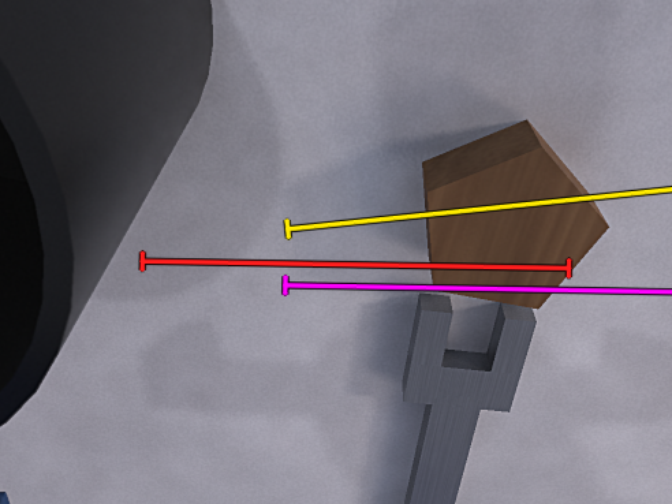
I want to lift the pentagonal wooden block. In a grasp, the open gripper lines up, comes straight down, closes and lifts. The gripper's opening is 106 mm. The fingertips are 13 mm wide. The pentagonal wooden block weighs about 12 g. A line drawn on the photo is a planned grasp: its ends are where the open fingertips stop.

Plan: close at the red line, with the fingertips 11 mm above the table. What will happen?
A finger hits the pentagonal wooden block on the way in.
